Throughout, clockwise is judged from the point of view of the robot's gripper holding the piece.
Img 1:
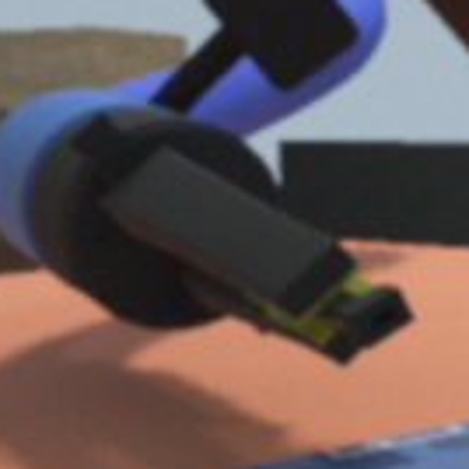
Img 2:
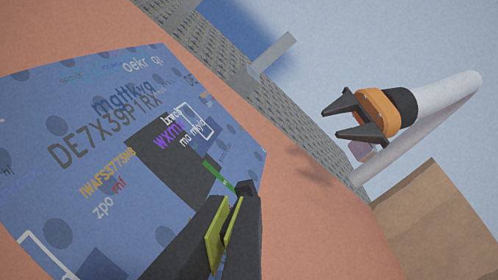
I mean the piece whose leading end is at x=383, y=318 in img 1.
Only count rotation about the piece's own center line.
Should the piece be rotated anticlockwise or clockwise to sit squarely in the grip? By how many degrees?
clockwise, 15°
